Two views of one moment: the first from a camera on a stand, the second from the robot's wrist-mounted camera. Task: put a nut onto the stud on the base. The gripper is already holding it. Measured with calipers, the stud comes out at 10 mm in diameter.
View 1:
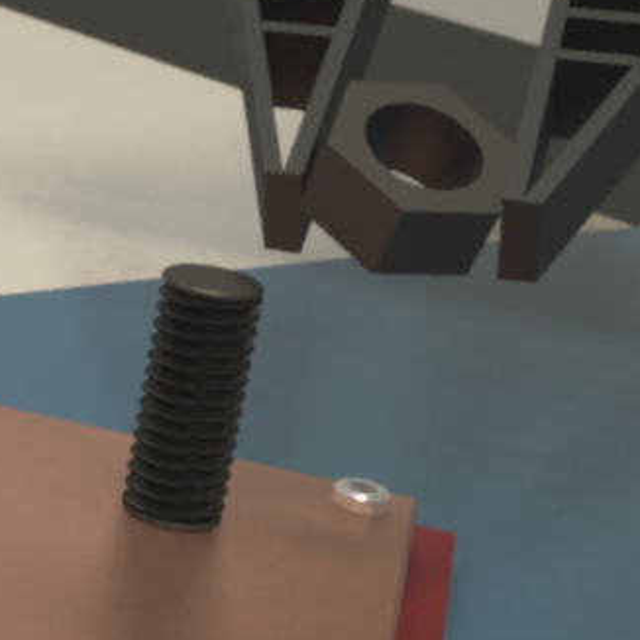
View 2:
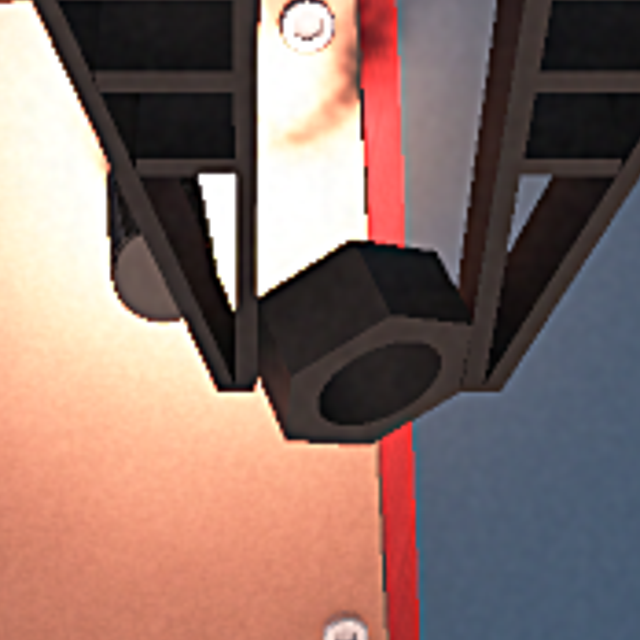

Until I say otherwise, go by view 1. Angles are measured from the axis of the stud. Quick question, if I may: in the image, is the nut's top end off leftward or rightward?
It is off 11° rightward.
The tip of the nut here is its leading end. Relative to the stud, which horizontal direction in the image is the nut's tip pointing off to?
Left
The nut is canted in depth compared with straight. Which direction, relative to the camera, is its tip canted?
Away from the camera
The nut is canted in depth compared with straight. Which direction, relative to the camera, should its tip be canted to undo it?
Toward the camera
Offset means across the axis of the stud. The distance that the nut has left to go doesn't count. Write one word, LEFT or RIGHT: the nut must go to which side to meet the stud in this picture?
LEFT
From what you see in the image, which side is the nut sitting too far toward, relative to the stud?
The right
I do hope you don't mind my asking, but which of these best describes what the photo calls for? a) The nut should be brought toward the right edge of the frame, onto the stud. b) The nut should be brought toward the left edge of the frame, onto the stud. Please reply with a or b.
b
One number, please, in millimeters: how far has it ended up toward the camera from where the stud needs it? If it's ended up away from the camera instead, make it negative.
+1.2 mm
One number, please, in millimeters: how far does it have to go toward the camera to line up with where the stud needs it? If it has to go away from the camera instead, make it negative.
-1.2 mm
